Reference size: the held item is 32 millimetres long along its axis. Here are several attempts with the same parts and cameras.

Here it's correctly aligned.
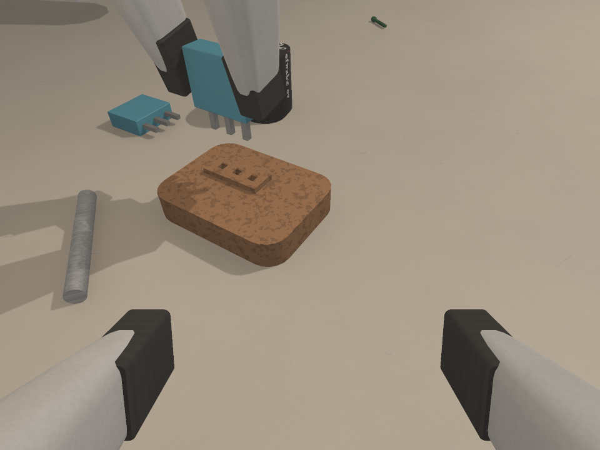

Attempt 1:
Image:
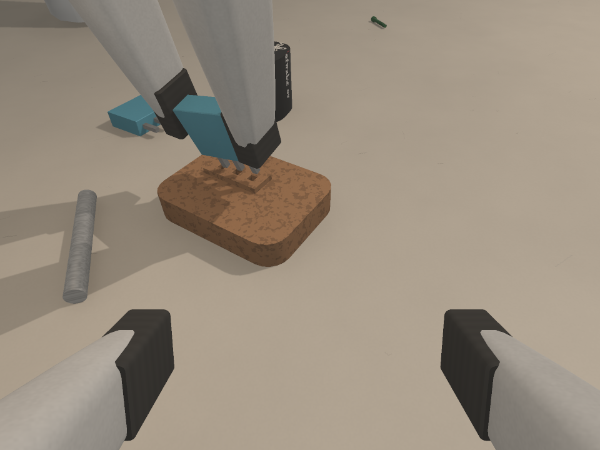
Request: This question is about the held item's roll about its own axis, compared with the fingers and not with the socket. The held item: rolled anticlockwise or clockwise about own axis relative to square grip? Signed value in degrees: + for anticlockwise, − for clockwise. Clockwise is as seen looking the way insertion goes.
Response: 4
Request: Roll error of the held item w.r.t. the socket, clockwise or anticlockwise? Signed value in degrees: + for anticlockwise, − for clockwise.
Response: 3
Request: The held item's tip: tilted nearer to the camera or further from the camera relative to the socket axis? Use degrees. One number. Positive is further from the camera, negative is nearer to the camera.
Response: 5
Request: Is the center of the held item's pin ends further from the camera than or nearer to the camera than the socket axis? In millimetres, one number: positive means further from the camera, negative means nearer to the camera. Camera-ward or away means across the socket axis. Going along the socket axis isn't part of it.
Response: -3.4
